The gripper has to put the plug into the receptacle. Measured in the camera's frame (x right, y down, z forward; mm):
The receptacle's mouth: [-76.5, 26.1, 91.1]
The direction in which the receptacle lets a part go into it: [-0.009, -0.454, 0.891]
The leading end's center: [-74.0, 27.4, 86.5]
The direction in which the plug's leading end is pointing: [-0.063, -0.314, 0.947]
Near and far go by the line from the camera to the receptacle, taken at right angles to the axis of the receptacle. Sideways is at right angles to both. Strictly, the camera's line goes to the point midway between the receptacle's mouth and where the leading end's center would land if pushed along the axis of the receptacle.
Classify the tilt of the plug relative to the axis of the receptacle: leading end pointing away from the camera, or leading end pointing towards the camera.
Away

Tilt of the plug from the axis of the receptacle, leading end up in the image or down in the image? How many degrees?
Down, 5°

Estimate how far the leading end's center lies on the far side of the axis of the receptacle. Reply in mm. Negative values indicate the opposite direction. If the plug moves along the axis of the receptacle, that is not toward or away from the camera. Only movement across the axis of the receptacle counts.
-2.5
